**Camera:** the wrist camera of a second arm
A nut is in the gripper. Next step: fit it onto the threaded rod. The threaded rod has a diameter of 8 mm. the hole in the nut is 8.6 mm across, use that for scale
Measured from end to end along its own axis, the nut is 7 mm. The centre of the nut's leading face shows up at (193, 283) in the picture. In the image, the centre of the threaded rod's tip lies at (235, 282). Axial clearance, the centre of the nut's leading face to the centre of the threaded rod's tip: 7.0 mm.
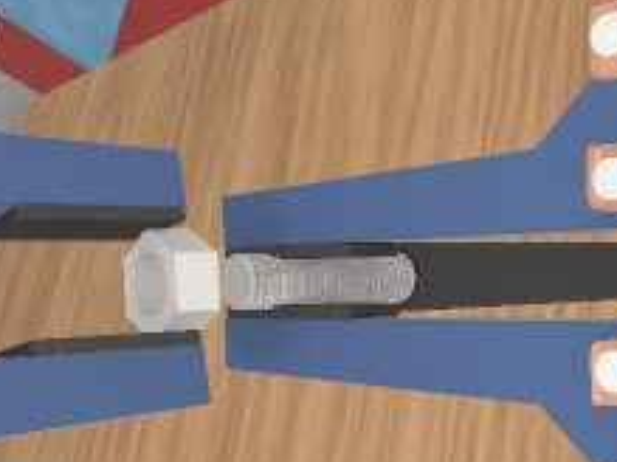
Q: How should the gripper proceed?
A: It's lined up and straight, so guide it straight on.
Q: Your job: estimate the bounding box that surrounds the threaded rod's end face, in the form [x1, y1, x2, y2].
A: [219, 254, 252, 309]
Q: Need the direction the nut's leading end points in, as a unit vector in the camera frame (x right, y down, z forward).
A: [0.80, -0.03, 0.60]
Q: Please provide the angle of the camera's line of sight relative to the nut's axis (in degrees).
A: 56°
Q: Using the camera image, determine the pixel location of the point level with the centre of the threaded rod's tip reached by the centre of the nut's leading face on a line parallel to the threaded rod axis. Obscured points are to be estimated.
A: (235, 282)
